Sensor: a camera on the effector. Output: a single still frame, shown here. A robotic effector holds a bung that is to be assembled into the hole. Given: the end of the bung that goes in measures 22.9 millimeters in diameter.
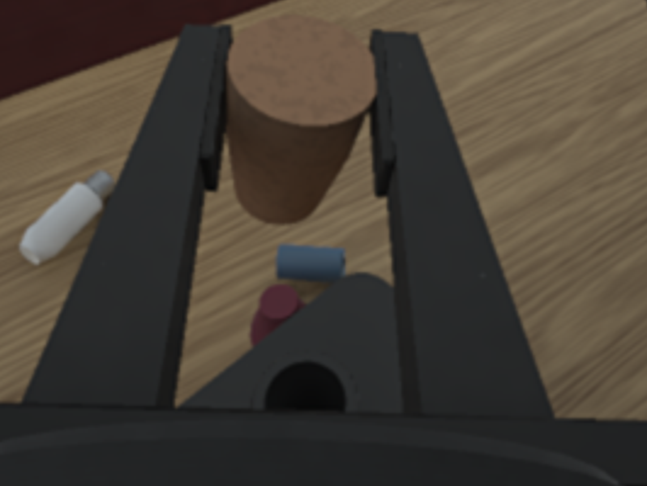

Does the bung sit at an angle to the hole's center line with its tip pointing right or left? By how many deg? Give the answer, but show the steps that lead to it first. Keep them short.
Tip at [278, 185]
30 mm back along its center line: [300, 84]
If it were straight, that would be at [259, 62]
The difference has a component of 35.5 px right
At about 5.96 px/mm, that's 35.5 / 5.96 = 6.0 mm
Its top leans asin(6.0 / 30) = 12° that way, so its tip points left
Answer: Left, 12°
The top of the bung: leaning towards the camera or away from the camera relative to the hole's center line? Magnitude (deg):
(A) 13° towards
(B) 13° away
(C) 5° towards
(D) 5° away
A
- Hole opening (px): [304, 400]
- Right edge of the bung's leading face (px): [322, 182]
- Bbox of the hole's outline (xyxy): [263, 361, 346, 445]
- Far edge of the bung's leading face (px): [274, 148]
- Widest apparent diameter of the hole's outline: 85 px
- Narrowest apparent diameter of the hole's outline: 81 px
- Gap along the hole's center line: 86.5 mm
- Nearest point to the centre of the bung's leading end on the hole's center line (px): [268, 185]
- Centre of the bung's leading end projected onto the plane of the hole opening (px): [312, 400]
